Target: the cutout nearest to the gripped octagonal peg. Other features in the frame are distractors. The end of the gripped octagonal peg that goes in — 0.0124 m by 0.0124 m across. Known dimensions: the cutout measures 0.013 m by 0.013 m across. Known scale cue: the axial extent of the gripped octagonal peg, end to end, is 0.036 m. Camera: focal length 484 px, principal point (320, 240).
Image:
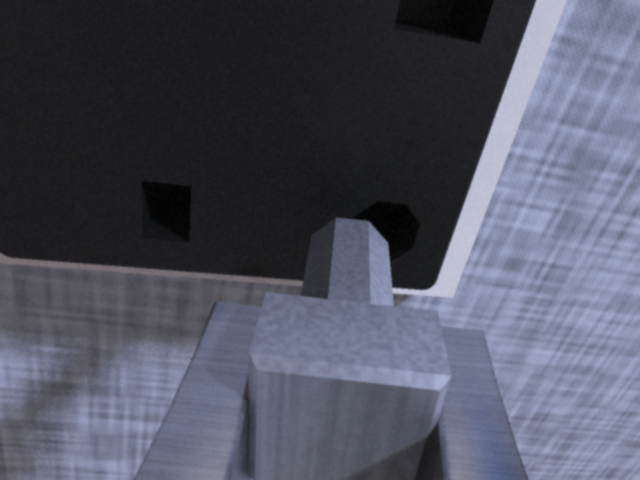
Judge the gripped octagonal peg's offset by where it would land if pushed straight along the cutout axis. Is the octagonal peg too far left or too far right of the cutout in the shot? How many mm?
Left, 7.0 mm

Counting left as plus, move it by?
-7.0 mm

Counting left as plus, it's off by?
7.0 mm

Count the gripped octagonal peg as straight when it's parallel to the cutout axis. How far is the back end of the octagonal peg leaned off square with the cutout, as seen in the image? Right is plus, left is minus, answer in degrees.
-9°

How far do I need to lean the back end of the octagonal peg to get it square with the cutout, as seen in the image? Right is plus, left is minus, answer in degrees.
9°

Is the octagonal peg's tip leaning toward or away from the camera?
It's leaning away from the camera.

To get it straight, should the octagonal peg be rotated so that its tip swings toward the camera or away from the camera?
Toward the camera

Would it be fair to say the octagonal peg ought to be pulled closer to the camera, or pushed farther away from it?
pushed

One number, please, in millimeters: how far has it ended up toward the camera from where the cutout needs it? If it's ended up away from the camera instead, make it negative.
+6.3 mm
